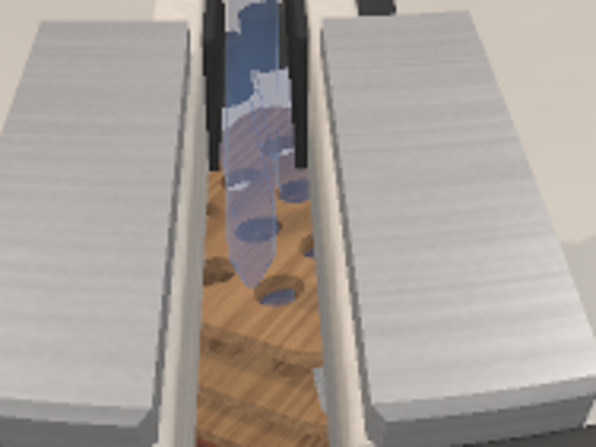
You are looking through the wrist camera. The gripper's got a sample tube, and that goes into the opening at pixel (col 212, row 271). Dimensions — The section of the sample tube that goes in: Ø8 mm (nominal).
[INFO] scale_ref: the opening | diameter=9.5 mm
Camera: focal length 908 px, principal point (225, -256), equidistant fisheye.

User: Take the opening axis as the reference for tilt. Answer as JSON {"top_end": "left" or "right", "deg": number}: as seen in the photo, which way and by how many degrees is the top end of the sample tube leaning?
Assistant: {"top_end": "right", "deg": 10.6}
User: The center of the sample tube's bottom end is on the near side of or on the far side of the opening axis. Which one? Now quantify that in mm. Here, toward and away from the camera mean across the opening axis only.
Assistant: near side, 14 mm
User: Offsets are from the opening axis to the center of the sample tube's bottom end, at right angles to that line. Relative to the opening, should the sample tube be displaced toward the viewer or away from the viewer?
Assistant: Away from the viewer
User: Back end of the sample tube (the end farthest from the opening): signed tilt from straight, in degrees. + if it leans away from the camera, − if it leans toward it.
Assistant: -1.9°
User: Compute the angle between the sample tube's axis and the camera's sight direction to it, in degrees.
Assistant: 51.8°
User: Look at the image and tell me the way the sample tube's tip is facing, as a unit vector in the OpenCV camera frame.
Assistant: [0.00, 1.00, 0.07]
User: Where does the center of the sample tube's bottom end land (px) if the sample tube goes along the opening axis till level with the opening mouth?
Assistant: (256, 307)
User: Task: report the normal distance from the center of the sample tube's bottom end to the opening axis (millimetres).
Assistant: 15 mm
